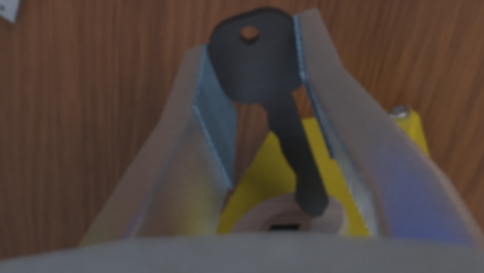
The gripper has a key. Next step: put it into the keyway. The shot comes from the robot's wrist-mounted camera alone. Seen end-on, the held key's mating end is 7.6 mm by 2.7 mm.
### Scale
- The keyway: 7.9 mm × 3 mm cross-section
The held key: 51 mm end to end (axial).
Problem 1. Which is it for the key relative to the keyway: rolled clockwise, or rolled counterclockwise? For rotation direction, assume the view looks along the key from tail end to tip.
Counterclockwise
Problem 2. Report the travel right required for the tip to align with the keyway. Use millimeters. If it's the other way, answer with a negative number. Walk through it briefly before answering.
Tip at (317, 213), keyway at (284, 228)
Gap along the axis ≈ 2.1 mm
Pushed straight in, it lands at (319, 220)
Its miss has a component of 35.7 px right
Scale that way ≈ 4.3 px/mm
Offset = 35.7 / 4.3 = 8.3 mm
Answer: -8.3
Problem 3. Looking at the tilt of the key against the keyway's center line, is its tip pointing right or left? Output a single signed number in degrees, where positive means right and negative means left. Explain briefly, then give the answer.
Tip at (317, 213)
50 mm back along its center line: (244, 19)
If it were straight, that would be at (243, 18)
The difference has a component of 0.5 px right
At about 5.03 px/mm, that's 0.5 / 5.03 = 0.1 mm
Its tail end leans asin(0.1 / 50) = 0° that way
Answer: 0
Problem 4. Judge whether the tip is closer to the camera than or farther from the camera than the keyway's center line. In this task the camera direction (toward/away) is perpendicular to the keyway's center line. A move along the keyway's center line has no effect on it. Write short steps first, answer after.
Tip at (317, 213), keyway at (284, 228)
Gap along the axis ≈ 2.1 mm
Pushed straight in, it lands at (319, 220)
Its miss has a component of 5.7 px closer to the camera
Scale that way ≈ 2.48 px/mm
Offset = 5.7 / 2.48 = 2.3 mm
Answer: Closer
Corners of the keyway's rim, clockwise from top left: (271, 224), (301, 223), (297, 231), (267, 233)
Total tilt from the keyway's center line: 0°
